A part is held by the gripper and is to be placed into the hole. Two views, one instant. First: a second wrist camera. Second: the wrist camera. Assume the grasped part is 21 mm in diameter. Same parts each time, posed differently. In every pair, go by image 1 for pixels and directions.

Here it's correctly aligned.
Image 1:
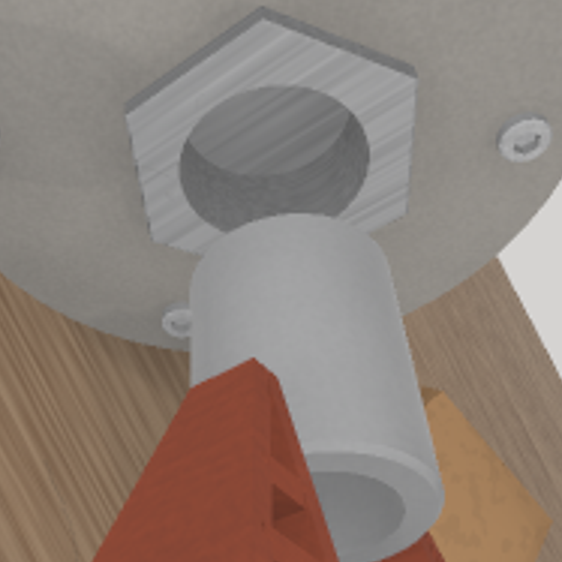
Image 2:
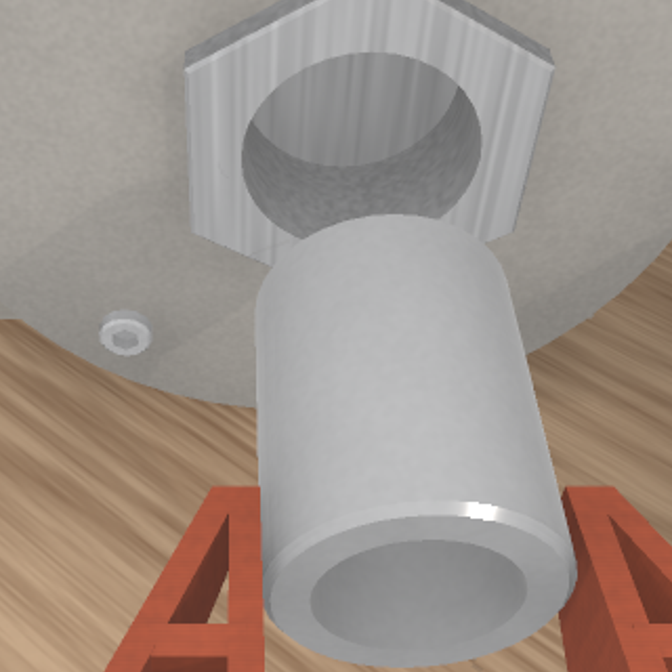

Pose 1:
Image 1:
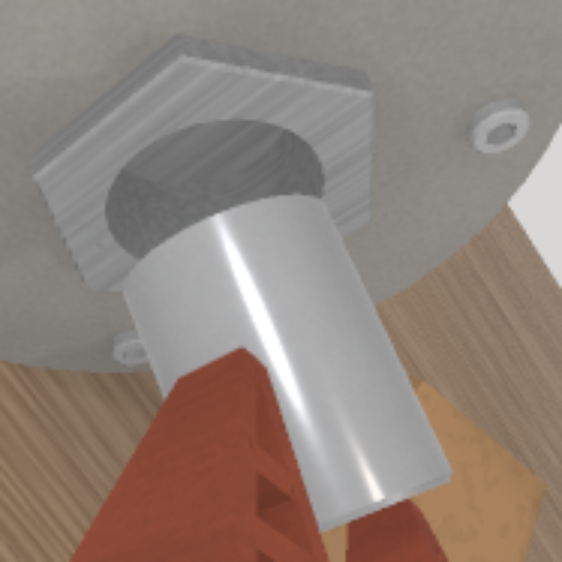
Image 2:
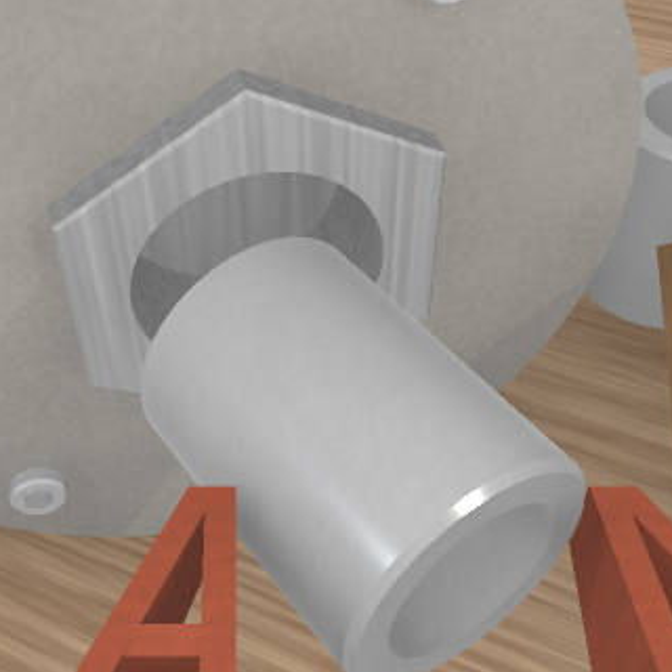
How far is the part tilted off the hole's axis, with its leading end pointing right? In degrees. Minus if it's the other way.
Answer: -10
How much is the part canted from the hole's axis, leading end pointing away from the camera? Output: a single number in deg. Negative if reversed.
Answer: -18
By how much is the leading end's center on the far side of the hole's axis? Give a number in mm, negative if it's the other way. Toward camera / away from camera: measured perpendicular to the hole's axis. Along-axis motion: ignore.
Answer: -3.0
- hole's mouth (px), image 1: [215, 203]
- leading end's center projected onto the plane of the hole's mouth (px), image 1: [209, 185]

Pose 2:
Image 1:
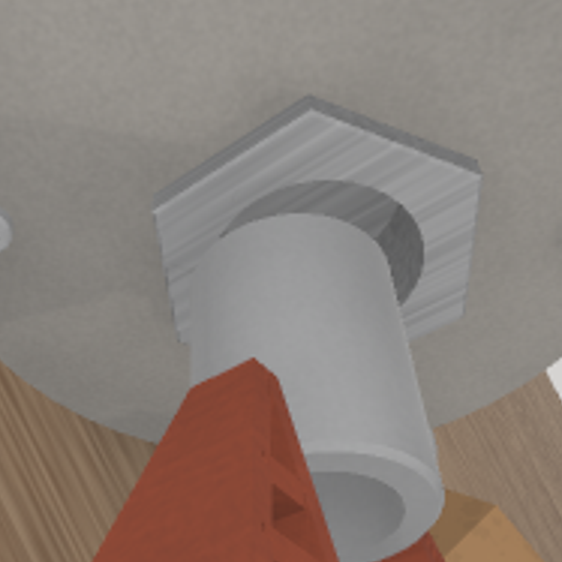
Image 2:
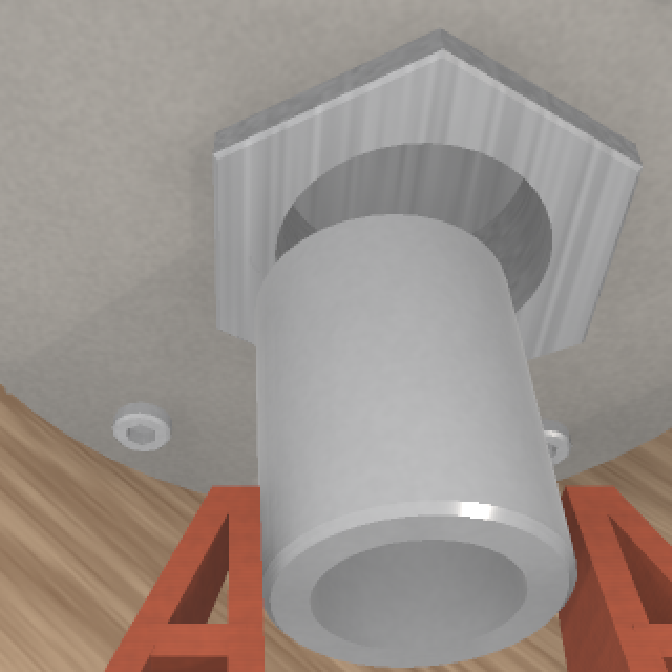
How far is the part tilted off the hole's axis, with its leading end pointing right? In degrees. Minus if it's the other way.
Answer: 0
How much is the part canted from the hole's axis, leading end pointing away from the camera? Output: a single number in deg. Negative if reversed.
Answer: -3
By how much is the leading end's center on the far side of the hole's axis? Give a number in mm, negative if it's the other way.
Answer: -1.3
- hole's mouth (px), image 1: [316, 268]
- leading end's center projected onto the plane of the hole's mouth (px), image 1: [285, 264]

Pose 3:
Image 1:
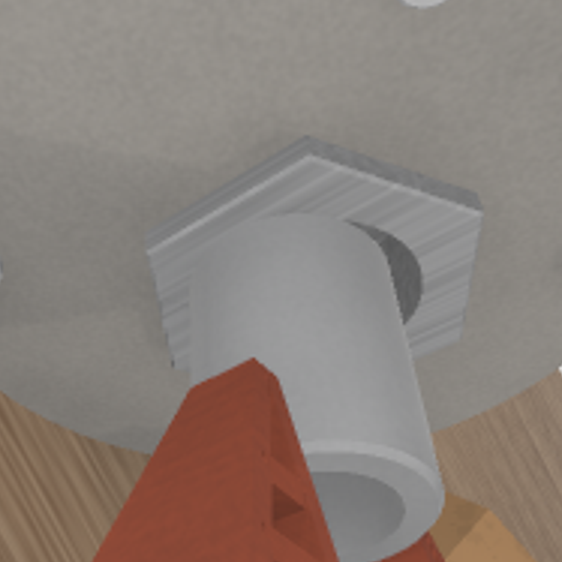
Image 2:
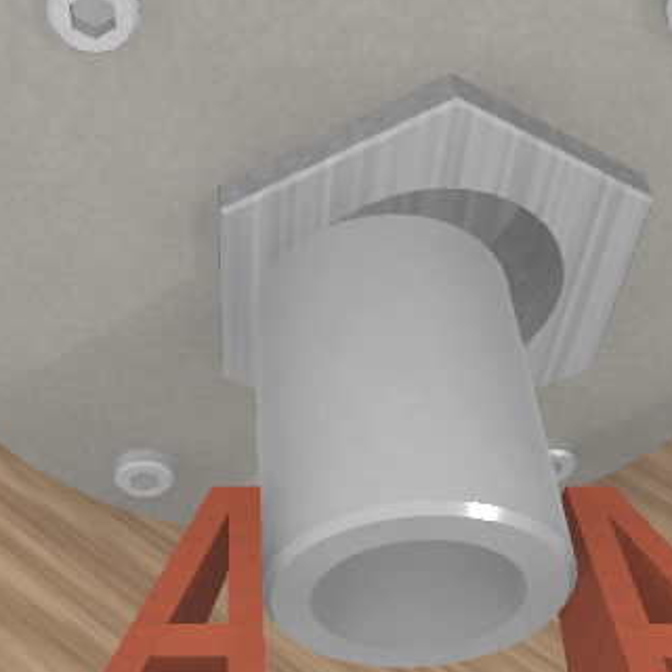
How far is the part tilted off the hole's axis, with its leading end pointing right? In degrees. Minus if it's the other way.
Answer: 1
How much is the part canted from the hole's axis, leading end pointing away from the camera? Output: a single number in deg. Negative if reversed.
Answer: 2
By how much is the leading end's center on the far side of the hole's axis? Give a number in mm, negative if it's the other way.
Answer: -2.7
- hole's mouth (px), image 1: [313, 300]
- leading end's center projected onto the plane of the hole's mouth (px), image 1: [288, 287]
